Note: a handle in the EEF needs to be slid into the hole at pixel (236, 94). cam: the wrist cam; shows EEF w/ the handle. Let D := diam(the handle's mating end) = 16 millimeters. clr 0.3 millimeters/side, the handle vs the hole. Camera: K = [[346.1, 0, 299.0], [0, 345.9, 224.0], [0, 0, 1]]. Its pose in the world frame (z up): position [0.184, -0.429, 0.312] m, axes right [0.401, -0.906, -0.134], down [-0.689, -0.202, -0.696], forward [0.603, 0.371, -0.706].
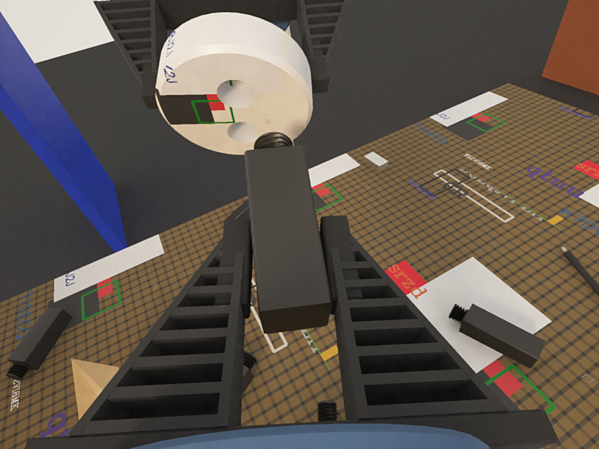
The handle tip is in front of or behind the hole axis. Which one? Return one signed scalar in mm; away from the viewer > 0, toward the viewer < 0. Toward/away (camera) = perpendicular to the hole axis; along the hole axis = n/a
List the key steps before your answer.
Leading end at x=273, y=146, hole at x=236, y=94
Gap along the axis ≈ 27.9 mm
Pushed straight in, it lands at x=272, y=92
Its miss has a component of 4.6 px toward the viewer
Scale that way ≈ 1.71 px/mm
Offset = 4.6 / 1.71 = 2.7 mm
So: -2.7
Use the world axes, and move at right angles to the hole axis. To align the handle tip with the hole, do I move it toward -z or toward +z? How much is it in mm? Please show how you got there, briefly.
Move to the right ≈ -15.3 mm, along [0.47, -0.85, -0.24]
Move away from the viewer ≈ 2.7 mm, along [0.23, 0.38, -0.90]
z: -15.3 × -0.24 + 2.7 × -0.9 = 1.2 mm
So: +z, 1.2 mm
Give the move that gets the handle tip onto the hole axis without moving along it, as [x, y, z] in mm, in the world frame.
[-6.6, 14.0, 1.2]
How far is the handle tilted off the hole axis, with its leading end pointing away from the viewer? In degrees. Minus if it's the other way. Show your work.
If it were straight, the handle would be seen about 54° from end-on
It's seen about 43° from end-on
Its back end leans 54 - 43 = 11° toward the viewer, so its leading end points away from the viewer
So: 11
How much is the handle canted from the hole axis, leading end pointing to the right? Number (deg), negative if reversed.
-4
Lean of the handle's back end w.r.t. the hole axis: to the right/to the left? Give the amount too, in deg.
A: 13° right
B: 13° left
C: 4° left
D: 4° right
D
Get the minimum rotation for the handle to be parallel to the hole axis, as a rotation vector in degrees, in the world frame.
[7, -9, -6]
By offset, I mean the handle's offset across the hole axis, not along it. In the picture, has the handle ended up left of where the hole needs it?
No
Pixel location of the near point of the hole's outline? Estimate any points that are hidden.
x=235, y=79
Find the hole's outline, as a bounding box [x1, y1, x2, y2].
[216, 79, 255, 108]
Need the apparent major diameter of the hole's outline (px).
39 px
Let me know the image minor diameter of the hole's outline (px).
28 px
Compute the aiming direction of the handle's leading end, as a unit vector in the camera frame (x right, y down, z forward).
[-0.13, -0.82, 0.56]
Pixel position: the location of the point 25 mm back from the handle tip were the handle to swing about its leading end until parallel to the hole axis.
x=273, y=202
